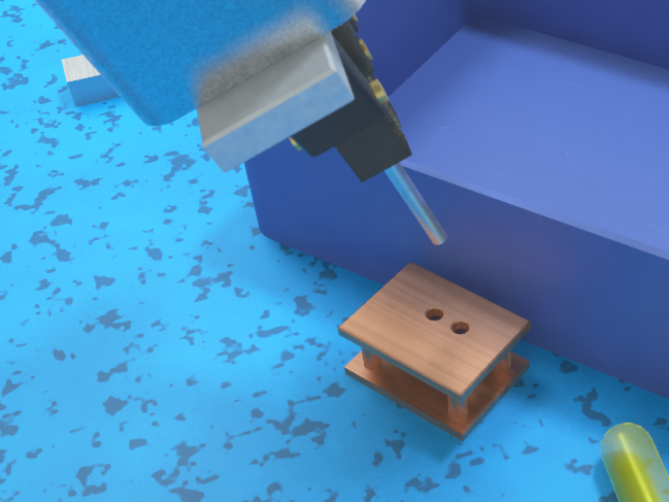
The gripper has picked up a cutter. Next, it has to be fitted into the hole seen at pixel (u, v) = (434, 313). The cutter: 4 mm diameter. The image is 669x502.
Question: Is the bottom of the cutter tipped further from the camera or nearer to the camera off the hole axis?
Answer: Further

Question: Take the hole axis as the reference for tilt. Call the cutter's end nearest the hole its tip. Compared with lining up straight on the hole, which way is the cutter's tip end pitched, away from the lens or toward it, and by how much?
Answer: Away from the lens, 4°

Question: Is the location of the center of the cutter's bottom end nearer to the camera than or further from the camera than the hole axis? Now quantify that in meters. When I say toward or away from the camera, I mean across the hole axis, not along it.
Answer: Further, 0.0037 m

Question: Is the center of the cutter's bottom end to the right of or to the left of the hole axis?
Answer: Right

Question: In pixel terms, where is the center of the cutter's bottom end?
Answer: (440, 239)

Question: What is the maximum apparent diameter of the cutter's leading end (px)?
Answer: 13 px

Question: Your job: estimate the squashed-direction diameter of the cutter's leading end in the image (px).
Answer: 9 px

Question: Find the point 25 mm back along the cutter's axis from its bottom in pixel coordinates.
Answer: (394, 171)

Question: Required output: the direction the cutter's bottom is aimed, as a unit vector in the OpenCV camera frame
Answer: [0.39, 0.54, 0.75]

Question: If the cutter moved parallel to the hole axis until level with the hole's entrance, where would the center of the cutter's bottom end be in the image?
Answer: (444, 302)
